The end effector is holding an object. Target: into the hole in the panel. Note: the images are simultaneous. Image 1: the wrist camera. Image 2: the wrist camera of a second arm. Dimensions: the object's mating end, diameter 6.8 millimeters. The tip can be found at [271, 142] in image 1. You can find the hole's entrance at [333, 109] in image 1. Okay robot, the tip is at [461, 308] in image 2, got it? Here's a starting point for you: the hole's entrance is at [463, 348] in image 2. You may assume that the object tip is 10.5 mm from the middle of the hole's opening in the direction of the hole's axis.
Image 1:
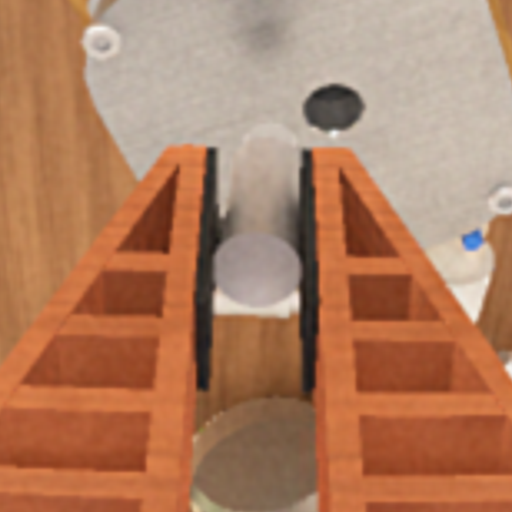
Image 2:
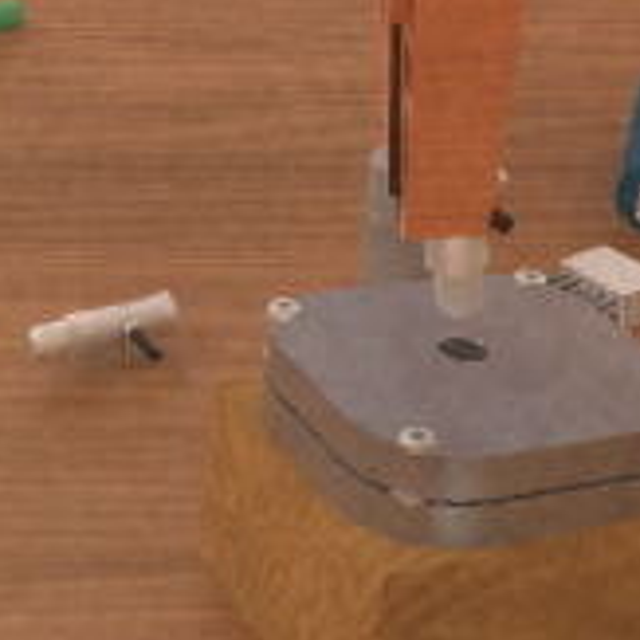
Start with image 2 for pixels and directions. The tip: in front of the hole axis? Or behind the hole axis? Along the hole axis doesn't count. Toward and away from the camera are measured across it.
In front
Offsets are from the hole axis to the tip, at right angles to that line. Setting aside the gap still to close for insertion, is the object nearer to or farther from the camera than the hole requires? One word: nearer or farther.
nearer
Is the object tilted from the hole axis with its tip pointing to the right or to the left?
Right
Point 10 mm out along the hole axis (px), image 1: [338, 160]
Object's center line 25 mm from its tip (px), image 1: [258, 251]
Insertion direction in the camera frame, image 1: [-0.02, -0.66, 0.75]
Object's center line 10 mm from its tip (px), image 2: [456, 246]
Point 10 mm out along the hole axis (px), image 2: [473, 287]
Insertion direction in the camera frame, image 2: [-0.09, 0.91, 0.40]
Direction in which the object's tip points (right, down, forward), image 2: [0.13, 0.87, 0.48]
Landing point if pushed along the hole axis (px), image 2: [451, 374]
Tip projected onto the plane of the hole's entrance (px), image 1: [269, 89]
